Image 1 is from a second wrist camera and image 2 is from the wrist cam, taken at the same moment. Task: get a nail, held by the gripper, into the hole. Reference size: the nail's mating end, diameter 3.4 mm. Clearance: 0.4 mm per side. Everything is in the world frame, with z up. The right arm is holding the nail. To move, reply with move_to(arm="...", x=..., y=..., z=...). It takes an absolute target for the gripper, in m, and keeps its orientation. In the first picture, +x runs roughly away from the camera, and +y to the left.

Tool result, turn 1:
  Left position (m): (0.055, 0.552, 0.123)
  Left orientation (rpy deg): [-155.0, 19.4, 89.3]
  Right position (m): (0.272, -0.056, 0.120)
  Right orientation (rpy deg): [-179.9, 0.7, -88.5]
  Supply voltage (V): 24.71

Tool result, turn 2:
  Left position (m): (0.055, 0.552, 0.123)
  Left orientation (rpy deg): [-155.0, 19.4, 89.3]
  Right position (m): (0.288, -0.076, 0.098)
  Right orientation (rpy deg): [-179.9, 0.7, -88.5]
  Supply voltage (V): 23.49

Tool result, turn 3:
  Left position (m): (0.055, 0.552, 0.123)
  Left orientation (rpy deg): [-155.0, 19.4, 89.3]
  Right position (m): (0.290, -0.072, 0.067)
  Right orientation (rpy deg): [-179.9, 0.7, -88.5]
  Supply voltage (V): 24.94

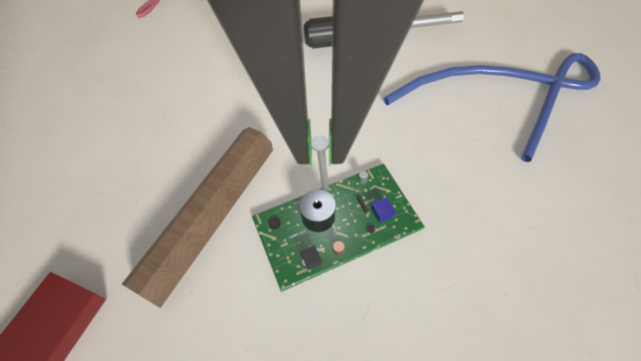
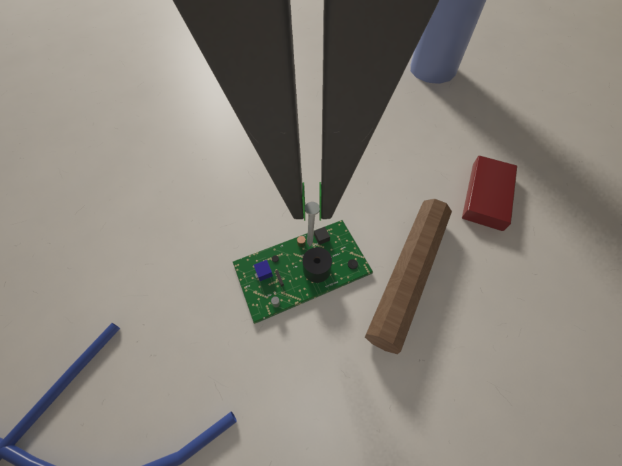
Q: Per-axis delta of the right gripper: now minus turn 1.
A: (0.018, -0.016, -0.053)
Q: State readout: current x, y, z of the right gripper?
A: (0.290, -0.072, 0.067)
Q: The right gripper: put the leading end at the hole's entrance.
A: move_to(arm="right", x=0.291, y=-0.067, z=0.051)
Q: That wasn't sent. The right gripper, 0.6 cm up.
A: move_to(arm="right", x=0.290, y=-0.072, z=0.073)
